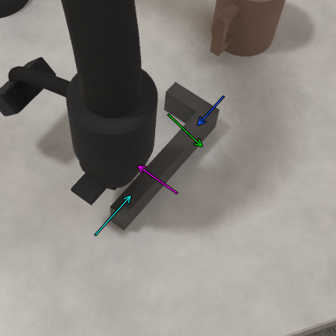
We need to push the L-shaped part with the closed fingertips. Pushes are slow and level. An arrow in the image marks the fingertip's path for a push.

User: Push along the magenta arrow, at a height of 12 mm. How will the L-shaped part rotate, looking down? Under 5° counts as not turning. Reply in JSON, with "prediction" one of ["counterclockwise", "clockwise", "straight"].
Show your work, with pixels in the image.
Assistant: The push goes from [176, 193] to [138, 166].
In the image, it goes mostly left.
The center of mass is at [170, 151].
The push's line passes below the center of mass.
Pushing left, below the center of mass, turns it clockwise.
Answer: {"prediction": "clockwise"}
